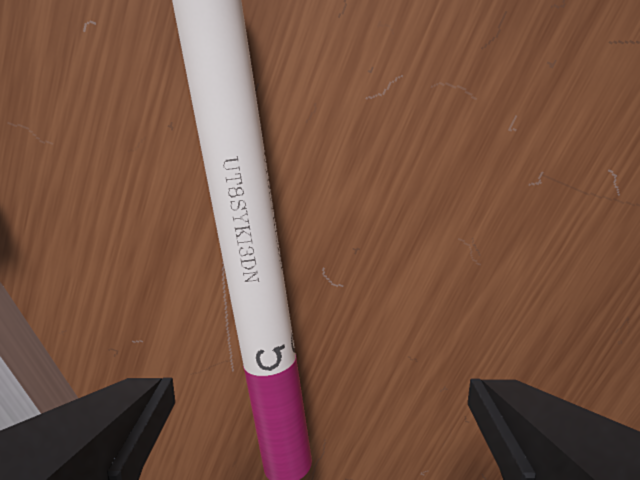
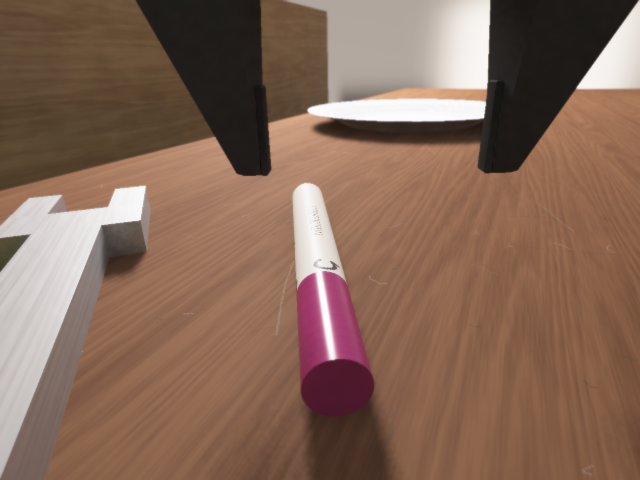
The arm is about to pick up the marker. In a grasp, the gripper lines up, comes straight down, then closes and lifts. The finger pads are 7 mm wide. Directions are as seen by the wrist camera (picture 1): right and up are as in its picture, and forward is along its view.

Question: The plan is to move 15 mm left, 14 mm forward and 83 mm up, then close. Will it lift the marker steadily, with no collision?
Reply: Yes.

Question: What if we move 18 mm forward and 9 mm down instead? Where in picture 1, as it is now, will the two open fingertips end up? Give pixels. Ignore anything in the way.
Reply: (199, 400) and (446, 401)

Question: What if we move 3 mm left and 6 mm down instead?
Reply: (159, 417) and (453, 419)
